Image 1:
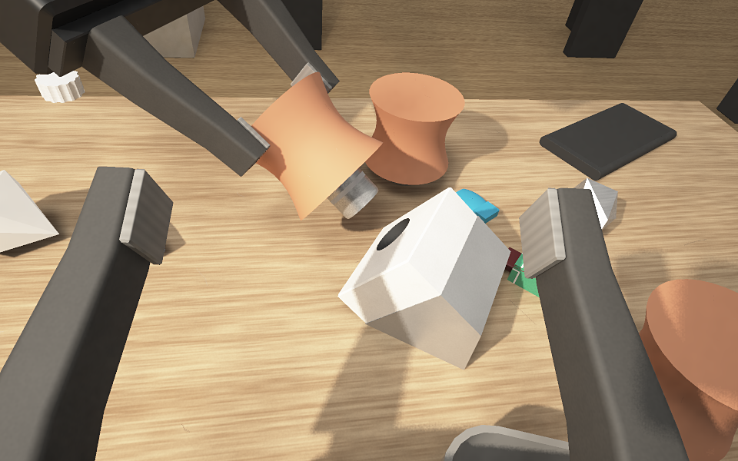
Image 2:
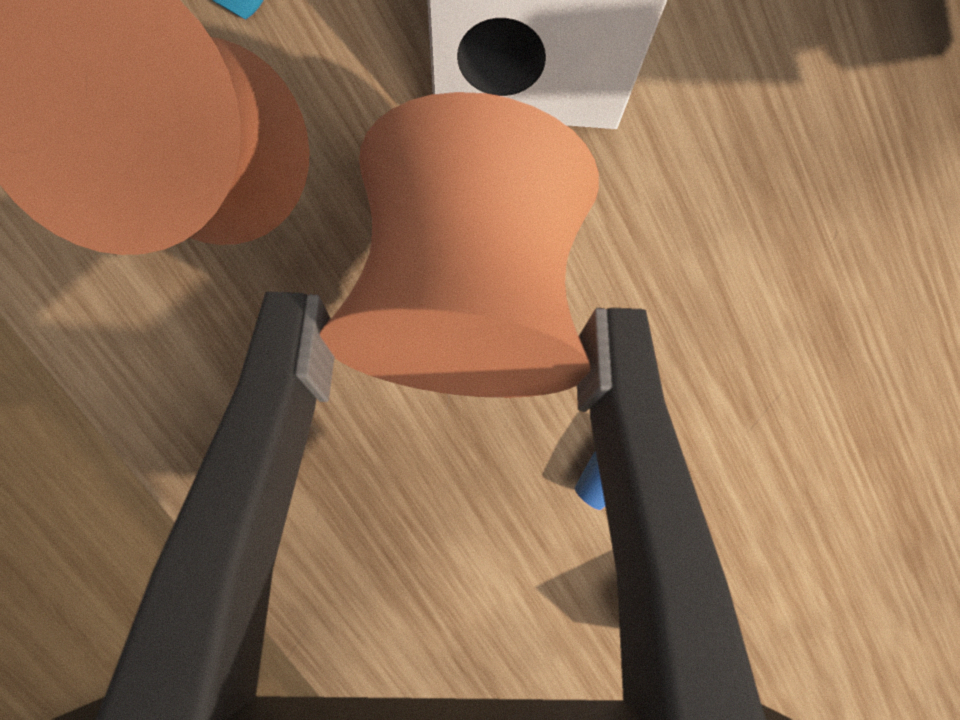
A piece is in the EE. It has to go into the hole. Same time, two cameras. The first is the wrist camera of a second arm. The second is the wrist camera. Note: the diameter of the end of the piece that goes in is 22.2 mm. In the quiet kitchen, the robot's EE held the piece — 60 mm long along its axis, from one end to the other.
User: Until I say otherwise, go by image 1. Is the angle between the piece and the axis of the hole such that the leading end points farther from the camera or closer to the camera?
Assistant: closer
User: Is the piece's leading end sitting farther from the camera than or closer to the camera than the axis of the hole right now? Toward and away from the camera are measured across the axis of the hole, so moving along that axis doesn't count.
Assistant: farther
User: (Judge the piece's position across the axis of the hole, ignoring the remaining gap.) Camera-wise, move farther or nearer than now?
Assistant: Nearer
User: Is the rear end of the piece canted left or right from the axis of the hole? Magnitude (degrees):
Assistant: right, 1°
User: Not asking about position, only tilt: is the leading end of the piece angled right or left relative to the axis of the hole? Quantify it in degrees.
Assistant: left, 1°
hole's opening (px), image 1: (392, 234)
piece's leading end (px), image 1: (363, 204)
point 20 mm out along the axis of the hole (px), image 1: (365, 206)
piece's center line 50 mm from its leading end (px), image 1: (293, 130)
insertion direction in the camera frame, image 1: [0.69, 0.70, 0.20]
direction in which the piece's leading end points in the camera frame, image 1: [0.68, 0.72, 0.15]
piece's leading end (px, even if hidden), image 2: (485, 133)
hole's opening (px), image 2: (501, 59)
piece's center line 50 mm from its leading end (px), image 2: (461, 318)
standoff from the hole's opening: 20.7 mm
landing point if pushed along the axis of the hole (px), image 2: (489, 70)
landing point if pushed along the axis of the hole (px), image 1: (391, 233)
